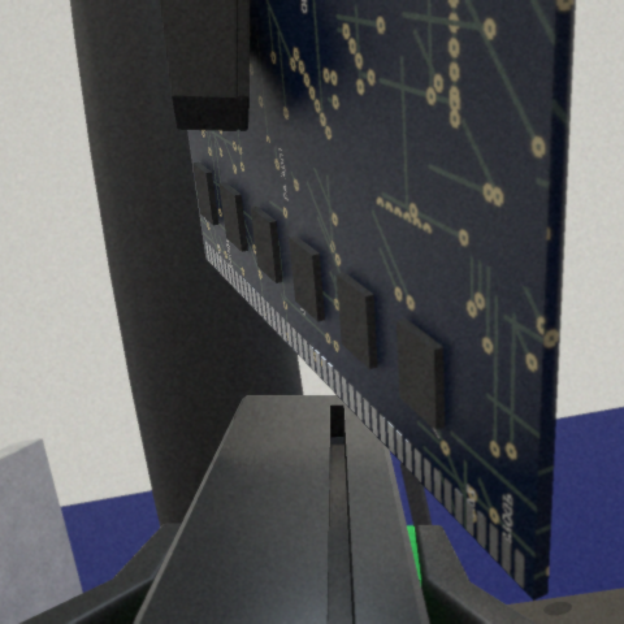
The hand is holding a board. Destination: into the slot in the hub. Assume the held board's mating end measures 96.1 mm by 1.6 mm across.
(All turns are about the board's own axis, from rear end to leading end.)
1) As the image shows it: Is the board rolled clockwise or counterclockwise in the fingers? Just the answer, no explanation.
counterclockwise
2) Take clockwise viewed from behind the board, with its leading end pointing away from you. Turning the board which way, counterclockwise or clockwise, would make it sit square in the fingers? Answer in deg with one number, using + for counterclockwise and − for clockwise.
-18.4
